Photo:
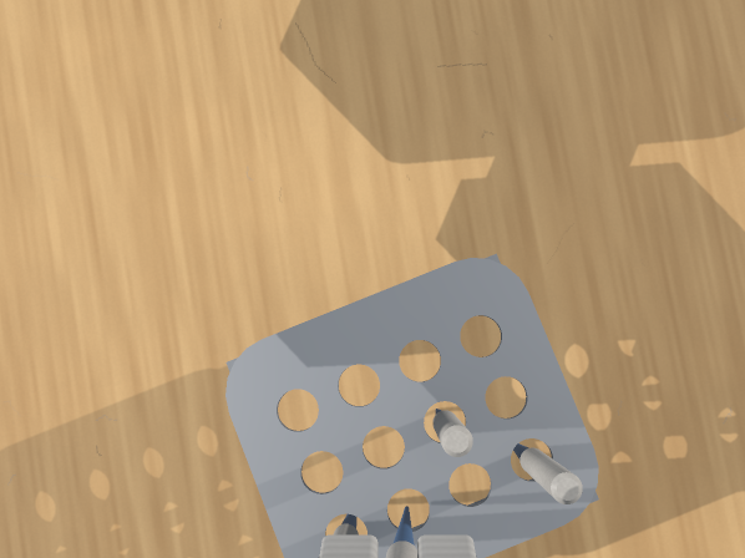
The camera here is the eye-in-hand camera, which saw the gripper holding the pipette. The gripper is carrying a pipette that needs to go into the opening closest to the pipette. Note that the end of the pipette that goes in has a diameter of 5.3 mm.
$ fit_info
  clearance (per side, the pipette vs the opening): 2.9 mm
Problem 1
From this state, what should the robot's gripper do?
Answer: It's lined up and straight, so slide it straight in.
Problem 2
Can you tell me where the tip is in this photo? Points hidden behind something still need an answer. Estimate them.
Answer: (406, 508)
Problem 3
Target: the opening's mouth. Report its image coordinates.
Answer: (408, 510)
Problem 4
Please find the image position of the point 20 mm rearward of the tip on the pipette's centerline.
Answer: (405, 528)
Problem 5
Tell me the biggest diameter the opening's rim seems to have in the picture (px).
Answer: 43 px
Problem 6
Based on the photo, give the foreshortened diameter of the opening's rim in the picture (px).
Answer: 42 px
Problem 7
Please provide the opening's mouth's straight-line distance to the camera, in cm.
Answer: 20.4 cm
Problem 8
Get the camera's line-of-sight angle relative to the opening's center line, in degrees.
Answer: 11.8 deg
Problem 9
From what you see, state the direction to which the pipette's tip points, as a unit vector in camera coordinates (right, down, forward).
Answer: [0.04, 0.05, 1.00]
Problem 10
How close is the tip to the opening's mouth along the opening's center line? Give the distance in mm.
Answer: Hard to tell when looking along the axis: roughly 0 to 14 mm. A look from the side would help.
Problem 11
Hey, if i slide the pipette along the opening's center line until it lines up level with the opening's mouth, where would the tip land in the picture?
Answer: (406, 504)
